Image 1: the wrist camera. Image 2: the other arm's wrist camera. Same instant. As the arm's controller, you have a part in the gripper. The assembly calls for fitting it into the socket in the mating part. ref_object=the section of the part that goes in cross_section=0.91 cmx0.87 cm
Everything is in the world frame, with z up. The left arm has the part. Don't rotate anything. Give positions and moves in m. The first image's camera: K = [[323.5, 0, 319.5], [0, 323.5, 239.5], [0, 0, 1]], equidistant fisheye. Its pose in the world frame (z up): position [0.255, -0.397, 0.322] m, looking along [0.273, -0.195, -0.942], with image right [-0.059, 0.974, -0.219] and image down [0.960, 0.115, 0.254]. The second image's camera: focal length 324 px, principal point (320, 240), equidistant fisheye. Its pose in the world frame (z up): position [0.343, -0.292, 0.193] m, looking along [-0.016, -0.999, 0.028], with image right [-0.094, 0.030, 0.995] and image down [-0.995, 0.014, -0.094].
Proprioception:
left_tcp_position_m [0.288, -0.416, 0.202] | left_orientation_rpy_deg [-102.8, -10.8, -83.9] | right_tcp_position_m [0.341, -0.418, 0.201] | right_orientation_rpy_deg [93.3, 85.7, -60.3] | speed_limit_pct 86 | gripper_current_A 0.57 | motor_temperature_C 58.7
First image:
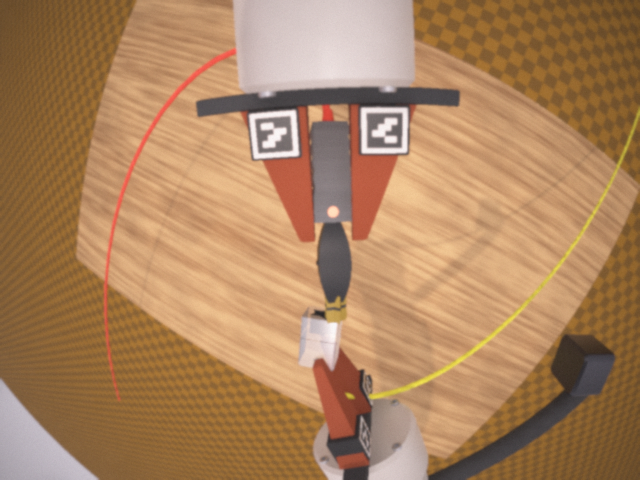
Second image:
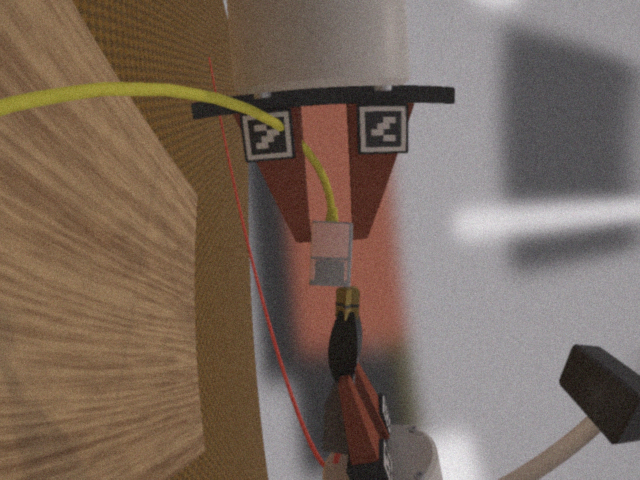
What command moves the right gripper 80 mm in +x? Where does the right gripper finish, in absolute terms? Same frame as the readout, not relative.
[0.421, -0.418, 0.201]
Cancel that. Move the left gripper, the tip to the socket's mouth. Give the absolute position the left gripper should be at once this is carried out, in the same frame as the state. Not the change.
[0.290, -0.423, 0.195]
